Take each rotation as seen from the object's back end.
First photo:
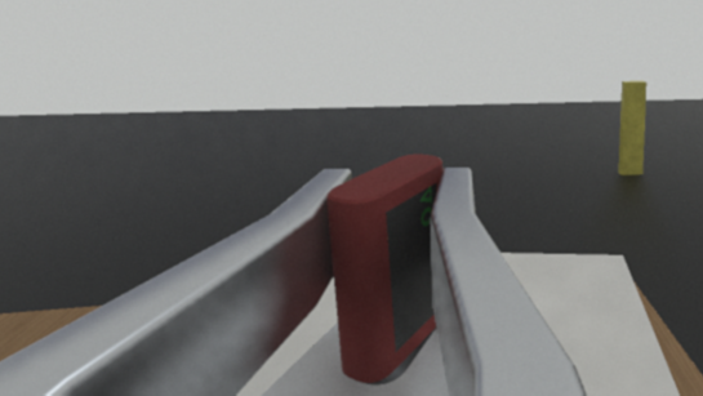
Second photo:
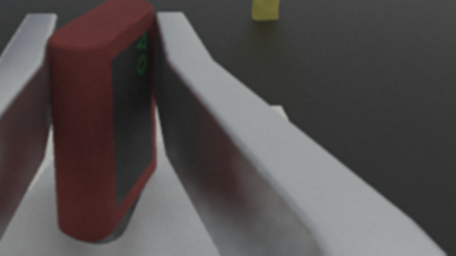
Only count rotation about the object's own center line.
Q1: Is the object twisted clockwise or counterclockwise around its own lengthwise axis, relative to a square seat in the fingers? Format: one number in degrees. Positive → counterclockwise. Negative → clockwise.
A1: -30
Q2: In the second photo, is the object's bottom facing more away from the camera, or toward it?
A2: away
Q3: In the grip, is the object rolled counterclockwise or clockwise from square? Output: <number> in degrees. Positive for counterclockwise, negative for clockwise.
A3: -30
